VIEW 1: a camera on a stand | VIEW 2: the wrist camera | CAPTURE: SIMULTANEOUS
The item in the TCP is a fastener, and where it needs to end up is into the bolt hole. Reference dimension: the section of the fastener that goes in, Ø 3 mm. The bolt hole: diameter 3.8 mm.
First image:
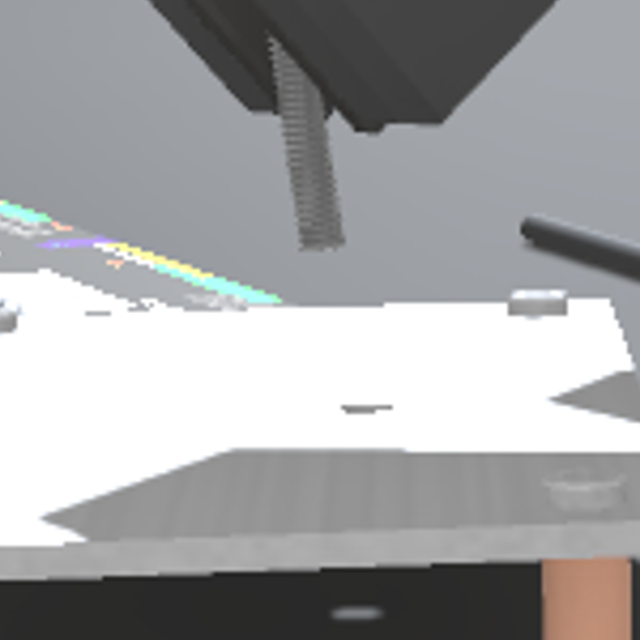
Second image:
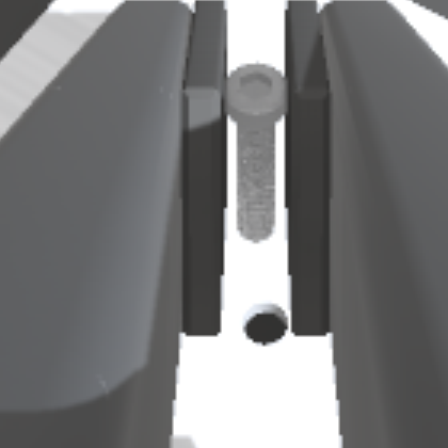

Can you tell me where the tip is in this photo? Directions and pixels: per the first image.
x=323, y=247

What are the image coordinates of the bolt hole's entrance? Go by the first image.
x=365, y=408

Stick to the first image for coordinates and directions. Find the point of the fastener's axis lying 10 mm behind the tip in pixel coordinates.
x=298, y=88

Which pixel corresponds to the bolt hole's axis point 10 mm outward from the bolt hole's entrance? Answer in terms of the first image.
x=358, y=253

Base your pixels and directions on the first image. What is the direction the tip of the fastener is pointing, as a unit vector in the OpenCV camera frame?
[0.11, 0.95, 0.31]

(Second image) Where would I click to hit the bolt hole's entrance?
x=265, y=323

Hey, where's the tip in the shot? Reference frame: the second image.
x=255, y=227

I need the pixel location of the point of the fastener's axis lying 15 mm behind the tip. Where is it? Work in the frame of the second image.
x=255, y=108

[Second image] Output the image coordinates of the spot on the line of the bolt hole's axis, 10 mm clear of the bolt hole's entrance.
x=261, y=265

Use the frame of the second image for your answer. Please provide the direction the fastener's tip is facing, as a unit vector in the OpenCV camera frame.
[0.00, 0.74, 0.67]

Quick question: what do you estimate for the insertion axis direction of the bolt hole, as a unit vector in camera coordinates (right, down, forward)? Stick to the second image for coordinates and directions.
[0.03, 0.67, 0.74]

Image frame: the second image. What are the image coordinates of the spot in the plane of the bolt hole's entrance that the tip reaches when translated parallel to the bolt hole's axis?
x=260, y=290

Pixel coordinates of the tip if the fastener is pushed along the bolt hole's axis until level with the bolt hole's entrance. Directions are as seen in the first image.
x=331, y=415

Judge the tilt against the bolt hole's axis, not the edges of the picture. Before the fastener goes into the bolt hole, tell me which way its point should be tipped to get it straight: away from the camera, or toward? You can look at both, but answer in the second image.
Away

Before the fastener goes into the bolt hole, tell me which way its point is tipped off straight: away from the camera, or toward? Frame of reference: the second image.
Toward

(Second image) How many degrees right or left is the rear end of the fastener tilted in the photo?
2.1° right.

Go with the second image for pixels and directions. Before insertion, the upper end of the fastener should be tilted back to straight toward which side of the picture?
Left

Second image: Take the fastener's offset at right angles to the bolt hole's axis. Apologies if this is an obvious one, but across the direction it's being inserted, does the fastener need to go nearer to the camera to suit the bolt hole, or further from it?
nearer

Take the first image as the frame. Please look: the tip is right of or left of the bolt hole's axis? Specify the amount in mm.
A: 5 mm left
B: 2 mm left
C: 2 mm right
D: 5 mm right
B

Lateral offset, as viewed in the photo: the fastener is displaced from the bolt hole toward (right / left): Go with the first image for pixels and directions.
Left

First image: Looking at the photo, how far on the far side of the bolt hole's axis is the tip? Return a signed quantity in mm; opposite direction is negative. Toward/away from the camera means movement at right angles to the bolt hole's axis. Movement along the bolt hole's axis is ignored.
-2

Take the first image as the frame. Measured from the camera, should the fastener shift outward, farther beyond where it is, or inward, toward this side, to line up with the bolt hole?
Outward
